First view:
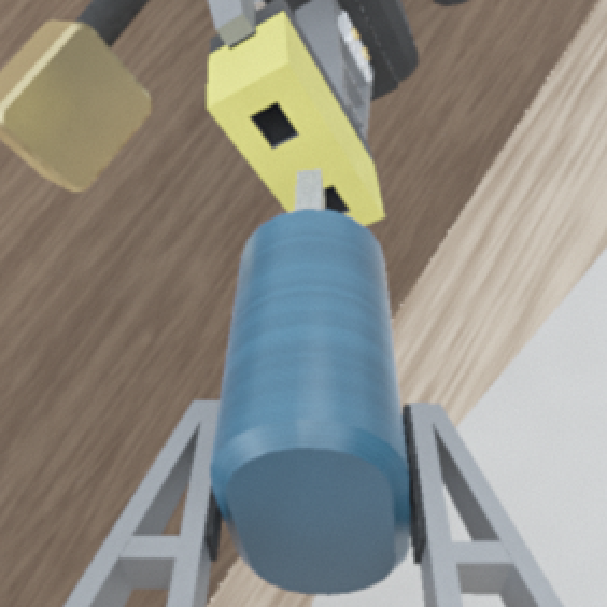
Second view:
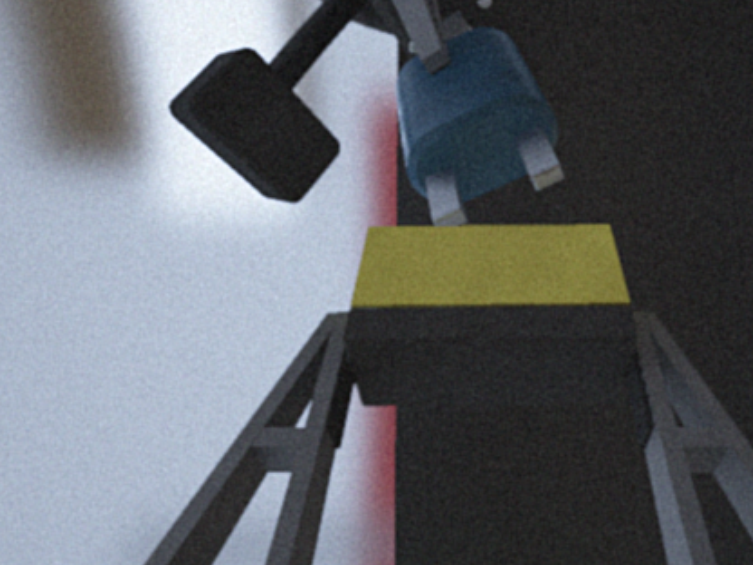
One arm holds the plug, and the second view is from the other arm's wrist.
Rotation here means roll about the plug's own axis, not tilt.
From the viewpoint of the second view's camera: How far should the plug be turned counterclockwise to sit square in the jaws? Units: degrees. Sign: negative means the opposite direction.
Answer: 7
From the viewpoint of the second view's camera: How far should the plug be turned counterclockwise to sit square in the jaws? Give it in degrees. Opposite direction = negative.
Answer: 7
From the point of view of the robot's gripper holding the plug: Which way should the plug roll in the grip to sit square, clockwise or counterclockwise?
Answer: clockwise
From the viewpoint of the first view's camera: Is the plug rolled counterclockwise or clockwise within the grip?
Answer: counterclockwise
